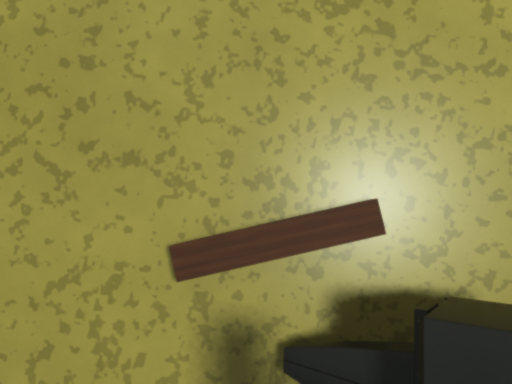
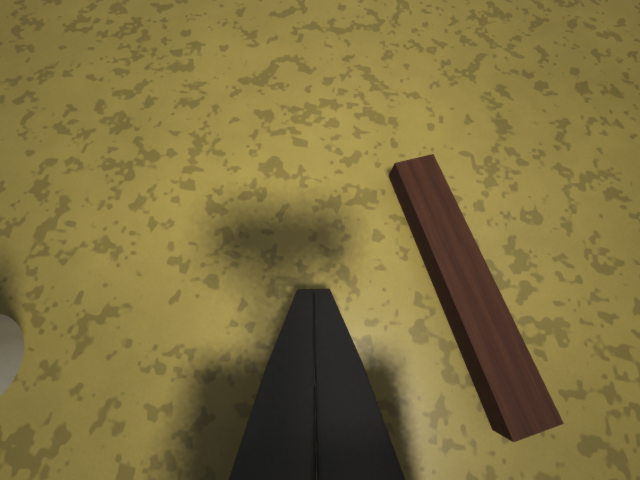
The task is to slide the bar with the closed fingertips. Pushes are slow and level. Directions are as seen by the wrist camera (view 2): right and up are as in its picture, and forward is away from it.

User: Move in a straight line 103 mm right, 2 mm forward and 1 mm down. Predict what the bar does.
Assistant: It slides, and turns counterclockwise by about 35° (seen from above).

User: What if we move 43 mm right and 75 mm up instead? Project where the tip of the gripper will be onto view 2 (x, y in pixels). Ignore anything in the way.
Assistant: (408, 127)
